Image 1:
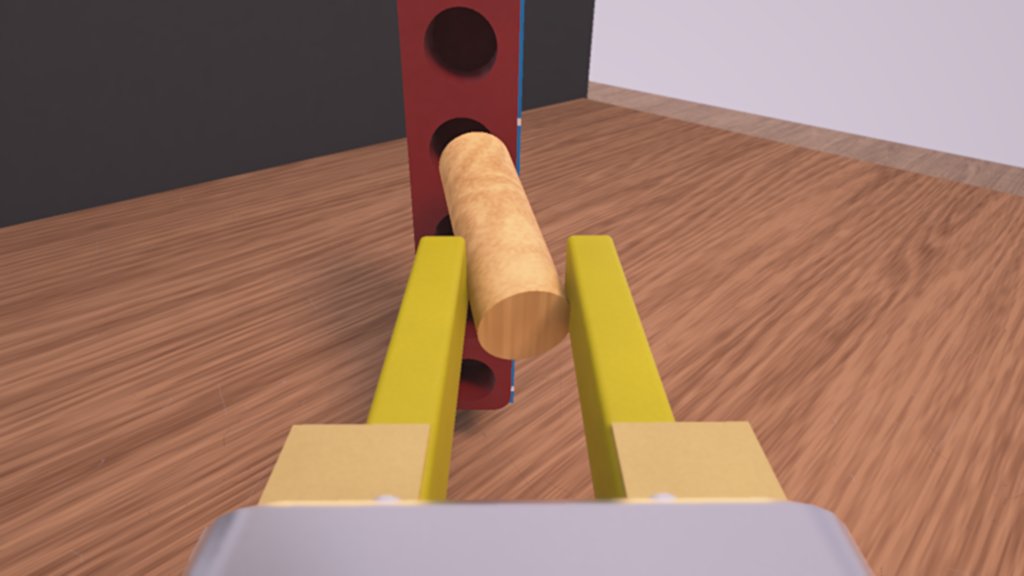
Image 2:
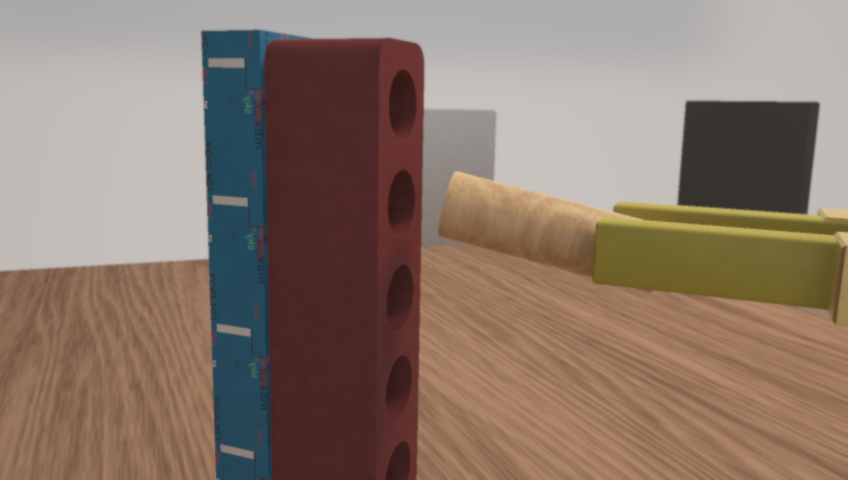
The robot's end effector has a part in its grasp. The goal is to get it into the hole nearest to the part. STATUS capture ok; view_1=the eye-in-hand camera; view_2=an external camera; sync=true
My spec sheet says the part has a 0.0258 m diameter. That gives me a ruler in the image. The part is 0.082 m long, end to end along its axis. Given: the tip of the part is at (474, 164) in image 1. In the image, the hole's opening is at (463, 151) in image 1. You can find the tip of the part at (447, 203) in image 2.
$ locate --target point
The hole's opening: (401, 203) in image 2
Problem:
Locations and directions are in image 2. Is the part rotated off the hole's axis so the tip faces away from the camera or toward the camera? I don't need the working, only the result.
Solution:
toward
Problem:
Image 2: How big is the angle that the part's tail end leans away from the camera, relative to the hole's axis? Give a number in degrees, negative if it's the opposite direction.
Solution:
+14
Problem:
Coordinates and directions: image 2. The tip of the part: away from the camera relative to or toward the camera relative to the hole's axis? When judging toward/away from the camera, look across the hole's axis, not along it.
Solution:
away
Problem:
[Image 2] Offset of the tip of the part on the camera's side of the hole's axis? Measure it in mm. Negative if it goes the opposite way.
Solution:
-5.3
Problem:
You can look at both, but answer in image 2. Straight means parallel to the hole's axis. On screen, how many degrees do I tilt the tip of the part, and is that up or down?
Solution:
11°, down
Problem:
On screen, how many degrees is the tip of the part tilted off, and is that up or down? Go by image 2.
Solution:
11°, up
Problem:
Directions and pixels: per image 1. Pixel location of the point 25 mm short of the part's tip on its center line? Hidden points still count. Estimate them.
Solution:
(487, 204)
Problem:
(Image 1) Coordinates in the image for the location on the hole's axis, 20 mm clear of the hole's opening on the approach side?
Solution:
(459, 168)
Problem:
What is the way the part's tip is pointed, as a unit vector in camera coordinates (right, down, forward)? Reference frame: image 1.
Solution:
[-0.21, -0.67, 0.71]
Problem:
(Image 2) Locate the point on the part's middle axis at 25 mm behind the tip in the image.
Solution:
(510, 220)
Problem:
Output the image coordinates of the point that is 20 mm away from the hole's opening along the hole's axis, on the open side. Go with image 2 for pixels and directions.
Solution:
(450, 206)
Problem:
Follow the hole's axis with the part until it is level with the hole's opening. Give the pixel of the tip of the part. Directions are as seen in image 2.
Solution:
(407, 200)
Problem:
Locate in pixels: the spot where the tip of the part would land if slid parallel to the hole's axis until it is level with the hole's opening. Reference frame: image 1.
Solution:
(476, 150)
